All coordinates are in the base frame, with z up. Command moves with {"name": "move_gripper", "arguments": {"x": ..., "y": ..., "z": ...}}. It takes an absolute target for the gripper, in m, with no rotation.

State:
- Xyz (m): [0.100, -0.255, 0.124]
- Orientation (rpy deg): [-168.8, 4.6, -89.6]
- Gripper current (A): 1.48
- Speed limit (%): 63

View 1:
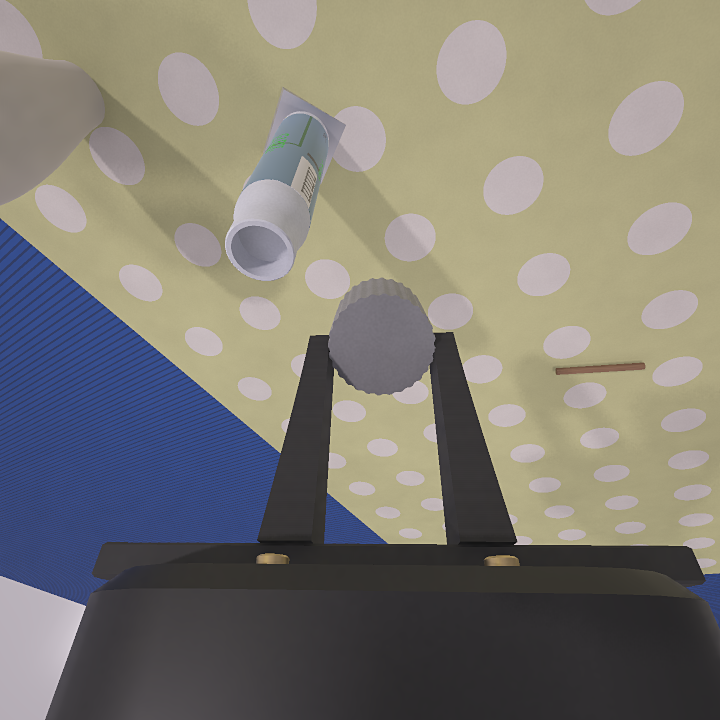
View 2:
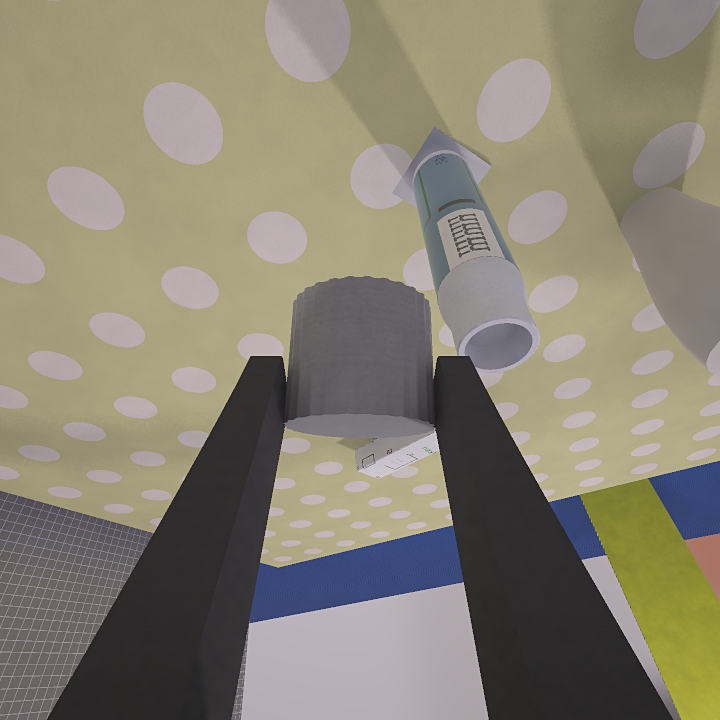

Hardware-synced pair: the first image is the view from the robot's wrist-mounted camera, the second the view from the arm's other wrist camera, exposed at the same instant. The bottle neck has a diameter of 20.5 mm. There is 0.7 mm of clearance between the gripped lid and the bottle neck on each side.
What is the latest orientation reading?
[-168.8, 4.6, -89.6]

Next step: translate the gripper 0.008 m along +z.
{"name": "move_gripper", "arguments": {"x": 0.100, "y": -0.255, "z": 0.132}}
